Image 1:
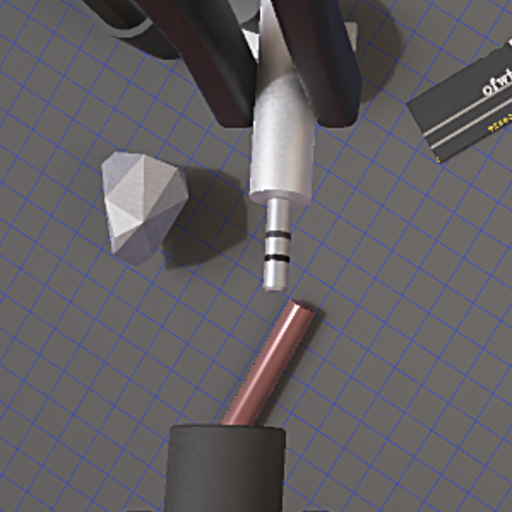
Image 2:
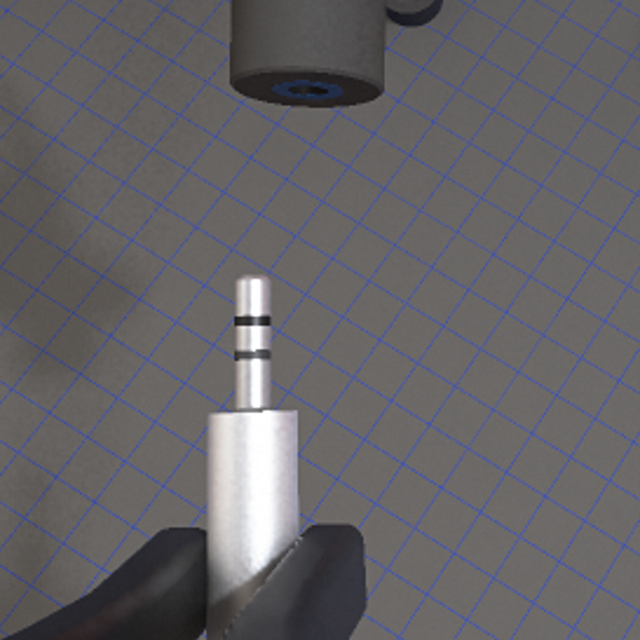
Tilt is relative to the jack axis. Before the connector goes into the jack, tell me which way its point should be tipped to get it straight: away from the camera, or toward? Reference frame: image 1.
Away
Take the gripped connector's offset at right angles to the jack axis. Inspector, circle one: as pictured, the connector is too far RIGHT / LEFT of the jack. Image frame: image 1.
Right
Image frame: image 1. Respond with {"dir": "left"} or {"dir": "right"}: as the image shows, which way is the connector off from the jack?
{"dir": "right"}
